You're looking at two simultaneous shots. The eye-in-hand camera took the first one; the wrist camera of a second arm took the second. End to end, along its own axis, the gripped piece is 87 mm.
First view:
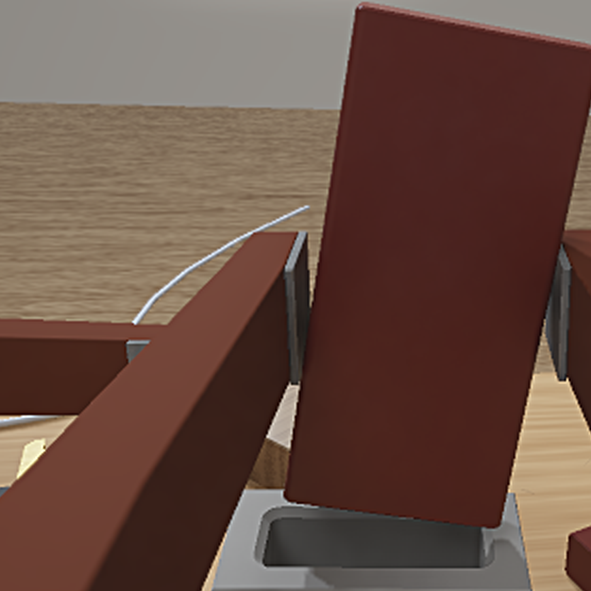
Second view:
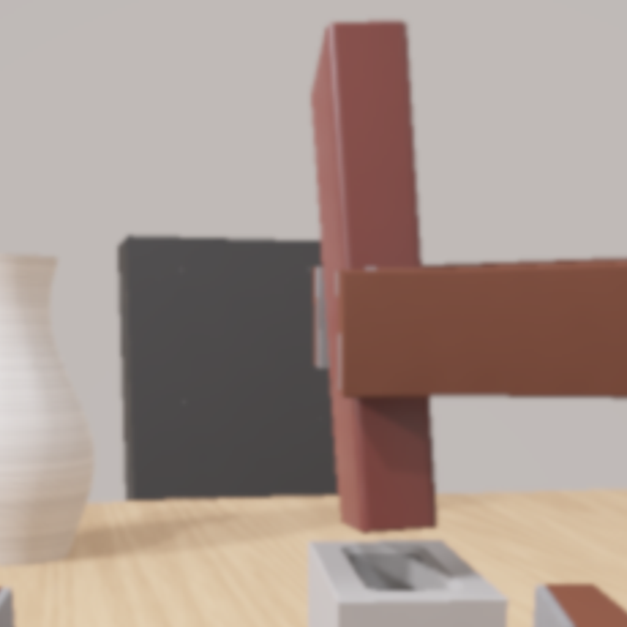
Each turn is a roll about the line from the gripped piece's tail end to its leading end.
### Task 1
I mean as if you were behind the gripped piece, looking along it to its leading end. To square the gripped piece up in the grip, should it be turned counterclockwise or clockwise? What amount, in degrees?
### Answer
0 degrees
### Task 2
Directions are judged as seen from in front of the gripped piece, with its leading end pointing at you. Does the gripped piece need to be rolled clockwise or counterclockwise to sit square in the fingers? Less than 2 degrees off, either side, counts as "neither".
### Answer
neither
